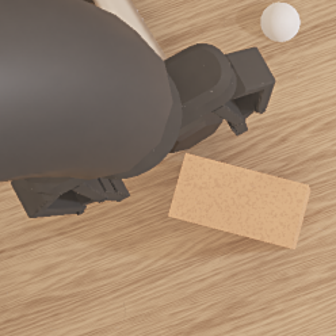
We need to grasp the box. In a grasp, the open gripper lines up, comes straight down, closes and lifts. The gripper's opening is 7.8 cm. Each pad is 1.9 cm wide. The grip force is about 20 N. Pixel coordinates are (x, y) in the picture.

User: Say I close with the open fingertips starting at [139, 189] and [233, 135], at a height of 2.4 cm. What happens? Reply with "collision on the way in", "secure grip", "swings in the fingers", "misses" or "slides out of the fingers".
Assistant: slides out of the fingers
